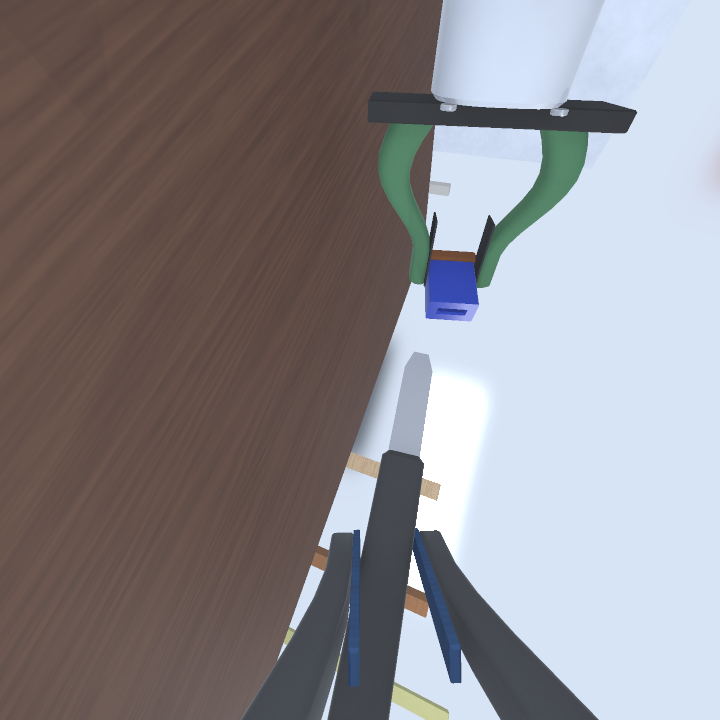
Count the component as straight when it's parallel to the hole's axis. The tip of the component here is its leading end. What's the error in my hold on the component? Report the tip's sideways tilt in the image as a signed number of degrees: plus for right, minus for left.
9°
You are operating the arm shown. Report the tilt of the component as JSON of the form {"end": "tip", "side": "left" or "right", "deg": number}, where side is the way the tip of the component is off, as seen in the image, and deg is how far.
{"end": "tip", "side": "right", "deg": 9}
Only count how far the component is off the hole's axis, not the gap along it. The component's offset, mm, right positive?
-13.9 mm
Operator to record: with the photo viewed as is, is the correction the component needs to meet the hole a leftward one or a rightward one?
Rightward
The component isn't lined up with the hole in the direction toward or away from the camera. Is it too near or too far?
Too near
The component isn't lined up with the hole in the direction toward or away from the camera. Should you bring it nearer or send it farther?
Farther
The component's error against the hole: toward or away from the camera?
Toward
